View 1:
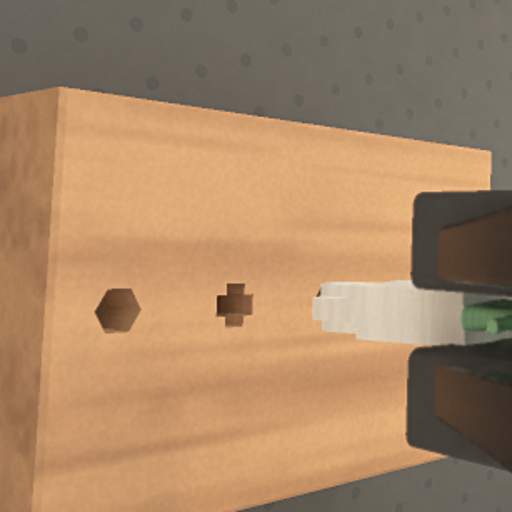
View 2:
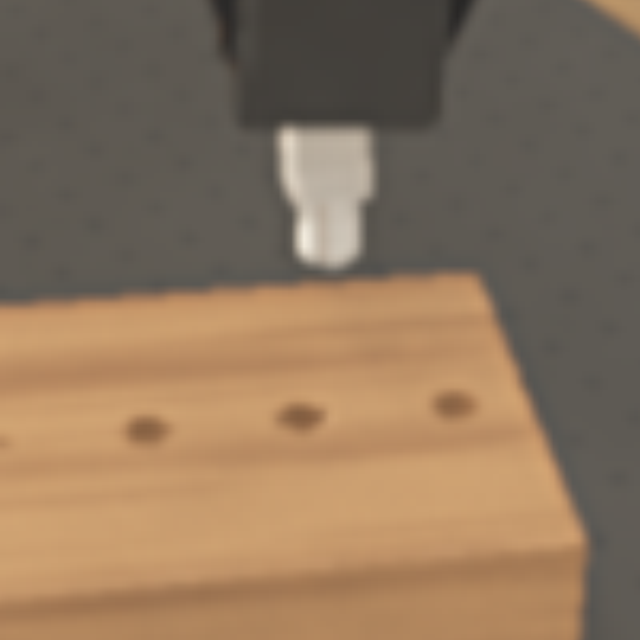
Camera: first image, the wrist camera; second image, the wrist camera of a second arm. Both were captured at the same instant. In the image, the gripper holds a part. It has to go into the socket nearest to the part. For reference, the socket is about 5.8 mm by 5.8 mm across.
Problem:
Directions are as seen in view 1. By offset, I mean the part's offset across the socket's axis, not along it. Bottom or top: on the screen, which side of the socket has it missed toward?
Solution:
top
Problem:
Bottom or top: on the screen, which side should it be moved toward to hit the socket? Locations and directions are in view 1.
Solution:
bottom
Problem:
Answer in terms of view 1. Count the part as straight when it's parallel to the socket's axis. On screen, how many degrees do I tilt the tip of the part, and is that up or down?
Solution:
2°, up
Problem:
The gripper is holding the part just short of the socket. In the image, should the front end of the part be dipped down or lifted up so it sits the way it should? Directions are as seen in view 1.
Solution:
up
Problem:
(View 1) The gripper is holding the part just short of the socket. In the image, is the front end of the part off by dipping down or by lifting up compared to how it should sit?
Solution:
down
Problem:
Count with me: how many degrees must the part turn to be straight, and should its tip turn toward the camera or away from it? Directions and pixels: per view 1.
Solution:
3 degrees, away from the camera.
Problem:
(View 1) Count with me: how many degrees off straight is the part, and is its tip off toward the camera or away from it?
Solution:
3 degrees, toward the camera.
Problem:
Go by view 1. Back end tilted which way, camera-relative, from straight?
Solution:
Away from the camera.
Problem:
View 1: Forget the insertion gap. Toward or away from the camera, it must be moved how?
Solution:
Away from the camera
